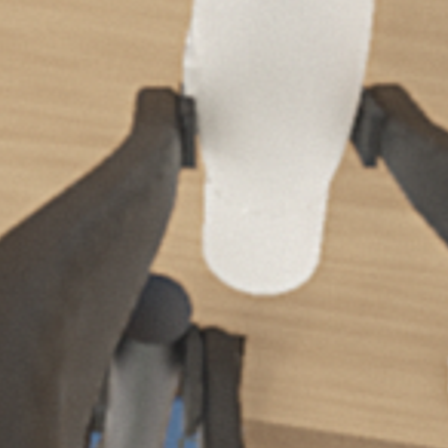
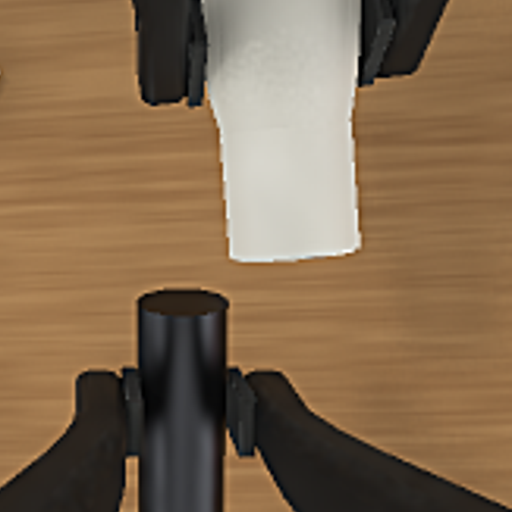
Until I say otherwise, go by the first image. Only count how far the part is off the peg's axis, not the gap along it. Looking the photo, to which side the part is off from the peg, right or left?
Right

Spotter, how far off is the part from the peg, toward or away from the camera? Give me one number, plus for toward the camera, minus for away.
-11 mm

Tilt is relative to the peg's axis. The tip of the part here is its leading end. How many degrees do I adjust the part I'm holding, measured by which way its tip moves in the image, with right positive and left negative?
-7°

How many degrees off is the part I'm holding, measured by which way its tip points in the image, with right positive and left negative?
7°

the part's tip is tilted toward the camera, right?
yes

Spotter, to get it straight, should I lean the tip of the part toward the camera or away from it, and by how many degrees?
Away from the camera, 10°
